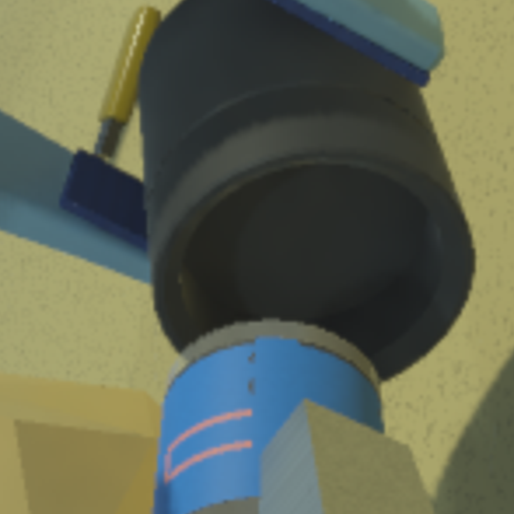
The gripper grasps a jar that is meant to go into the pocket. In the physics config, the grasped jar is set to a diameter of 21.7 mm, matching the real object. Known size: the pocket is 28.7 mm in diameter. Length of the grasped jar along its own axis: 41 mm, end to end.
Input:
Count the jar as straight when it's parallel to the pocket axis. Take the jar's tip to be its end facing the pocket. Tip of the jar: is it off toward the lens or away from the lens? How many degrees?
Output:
Toward the lens, 3°
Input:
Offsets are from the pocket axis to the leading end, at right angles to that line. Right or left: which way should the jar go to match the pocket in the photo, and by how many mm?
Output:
Right, 6 mm
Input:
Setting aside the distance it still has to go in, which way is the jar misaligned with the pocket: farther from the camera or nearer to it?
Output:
Farther
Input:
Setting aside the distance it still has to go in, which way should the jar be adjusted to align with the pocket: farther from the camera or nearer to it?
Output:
Nearer
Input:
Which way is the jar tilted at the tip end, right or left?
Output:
Right
